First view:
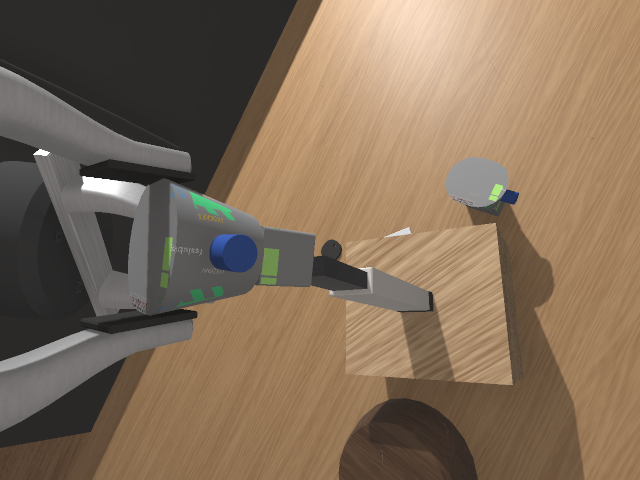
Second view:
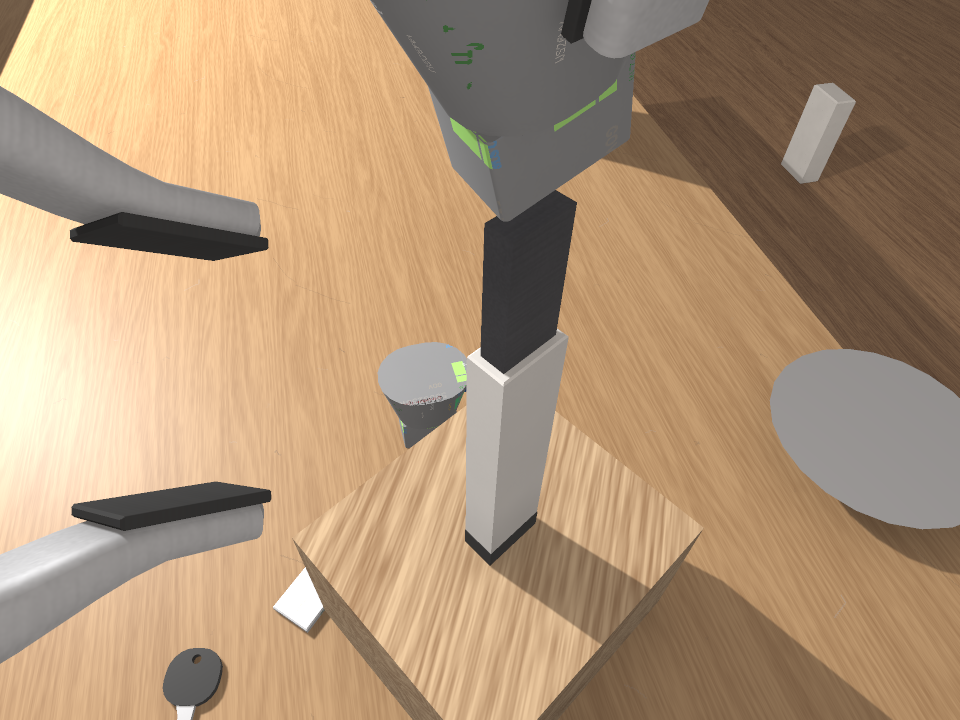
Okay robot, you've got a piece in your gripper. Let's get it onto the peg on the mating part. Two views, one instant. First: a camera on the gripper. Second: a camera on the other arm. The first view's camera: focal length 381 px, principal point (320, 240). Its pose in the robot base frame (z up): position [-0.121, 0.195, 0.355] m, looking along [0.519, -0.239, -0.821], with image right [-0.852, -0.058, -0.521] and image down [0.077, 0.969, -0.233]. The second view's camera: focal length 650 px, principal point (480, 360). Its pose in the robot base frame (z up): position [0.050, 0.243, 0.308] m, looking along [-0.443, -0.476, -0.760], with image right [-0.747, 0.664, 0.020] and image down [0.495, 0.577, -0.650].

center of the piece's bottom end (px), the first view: (289, 258)
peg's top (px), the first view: (304, 267)
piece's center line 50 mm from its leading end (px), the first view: (153, 246)
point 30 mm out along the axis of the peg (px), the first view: (256, 252)
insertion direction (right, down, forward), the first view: [0.52, 0.23, 0.82]
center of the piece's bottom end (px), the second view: (539, 151)
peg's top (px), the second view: (531, 212)
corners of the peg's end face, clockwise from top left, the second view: (484, 223), (548, 185), (577, 202), (513, 242)
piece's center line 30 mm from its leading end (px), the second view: (524, 15)
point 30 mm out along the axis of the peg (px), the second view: (545, 69)
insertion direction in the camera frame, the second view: [-0.02, 0.65, 0.76]
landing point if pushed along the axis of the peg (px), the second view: (533, 206)
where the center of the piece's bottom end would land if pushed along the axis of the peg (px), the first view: (307, 264)

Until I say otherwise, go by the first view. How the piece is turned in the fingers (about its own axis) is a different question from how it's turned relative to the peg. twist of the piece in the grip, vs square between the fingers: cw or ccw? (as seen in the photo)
cw

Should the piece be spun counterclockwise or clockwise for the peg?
Counterclockwise

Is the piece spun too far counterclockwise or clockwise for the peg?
Clockwise

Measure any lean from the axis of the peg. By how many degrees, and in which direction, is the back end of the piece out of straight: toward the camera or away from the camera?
17°, away from the camera

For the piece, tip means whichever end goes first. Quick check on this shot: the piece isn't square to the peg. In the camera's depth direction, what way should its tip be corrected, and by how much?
Away from the camera, 17°

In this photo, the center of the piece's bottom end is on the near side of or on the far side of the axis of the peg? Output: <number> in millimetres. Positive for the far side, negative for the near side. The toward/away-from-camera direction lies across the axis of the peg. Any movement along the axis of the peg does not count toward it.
-1

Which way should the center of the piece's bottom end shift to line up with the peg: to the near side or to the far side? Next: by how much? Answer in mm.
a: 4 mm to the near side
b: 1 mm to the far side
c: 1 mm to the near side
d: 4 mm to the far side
b

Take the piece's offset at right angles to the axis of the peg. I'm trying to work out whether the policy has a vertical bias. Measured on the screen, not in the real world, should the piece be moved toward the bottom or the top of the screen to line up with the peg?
Bottom

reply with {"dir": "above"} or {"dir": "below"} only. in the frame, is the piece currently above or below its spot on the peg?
{"dir": "above"}

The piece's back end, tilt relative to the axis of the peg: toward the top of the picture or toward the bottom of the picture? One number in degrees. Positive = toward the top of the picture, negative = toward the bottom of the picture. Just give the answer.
-11

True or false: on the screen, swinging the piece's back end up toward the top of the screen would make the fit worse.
False

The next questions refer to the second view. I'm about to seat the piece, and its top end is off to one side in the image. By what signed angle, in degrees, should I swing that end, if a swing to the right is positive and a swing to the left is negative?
8°

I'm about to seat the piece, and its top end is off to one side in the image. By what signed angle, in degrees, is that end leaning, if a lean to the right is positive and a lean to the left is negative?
-8°

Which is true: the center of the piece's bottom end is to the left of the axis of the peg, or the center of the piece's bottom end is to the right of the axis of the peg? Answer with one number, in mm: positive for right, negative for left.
0
